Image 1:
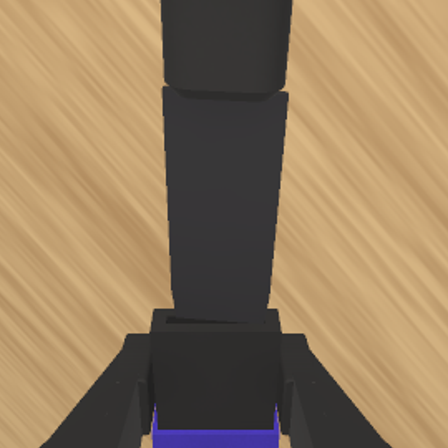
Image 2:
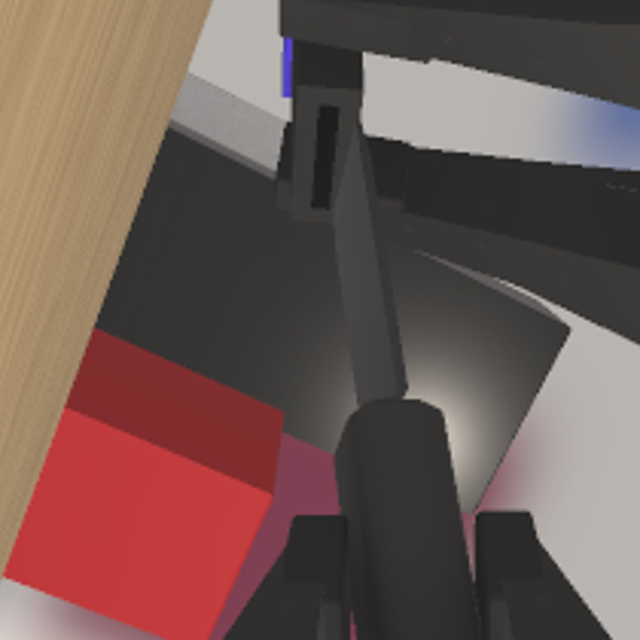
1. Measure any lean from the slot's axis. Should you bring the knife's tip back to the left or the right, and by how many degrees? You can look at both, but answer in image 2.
The right, 6°
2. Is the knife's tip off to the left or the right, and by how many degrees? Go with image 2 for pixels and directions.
The left, 6°
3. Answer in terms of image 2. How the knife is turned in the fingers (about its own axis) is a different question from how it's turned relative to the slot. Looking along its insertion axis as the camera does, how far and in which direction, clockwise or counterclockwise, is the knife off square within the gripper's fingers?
It's 15° clockwise off square in the fingers.
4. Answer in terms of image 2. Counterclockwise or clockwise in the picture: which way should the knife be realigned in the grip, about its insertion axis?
counterclockwise
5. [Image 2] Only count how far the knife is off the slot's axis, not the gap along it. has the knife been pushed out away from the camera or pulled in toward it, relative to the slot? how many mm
pulled in toward the camera, 0.7 mm
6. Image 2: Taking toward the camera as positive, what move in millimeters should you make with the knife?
-0.7 mm
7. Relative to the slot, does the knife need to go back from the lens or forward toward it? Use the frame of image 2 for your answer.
Back from the lens, 0.7 mm.
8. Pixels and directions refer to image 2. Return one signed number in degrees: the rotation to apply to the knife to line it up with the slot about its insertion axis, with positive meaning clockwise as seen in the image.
-6
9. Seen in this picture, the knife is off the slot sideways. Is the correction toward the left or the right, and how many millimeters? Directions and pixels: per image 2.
Toward the left, 3.7 mm
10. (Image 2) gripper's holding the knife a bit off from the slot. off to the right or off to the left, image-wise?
to the right
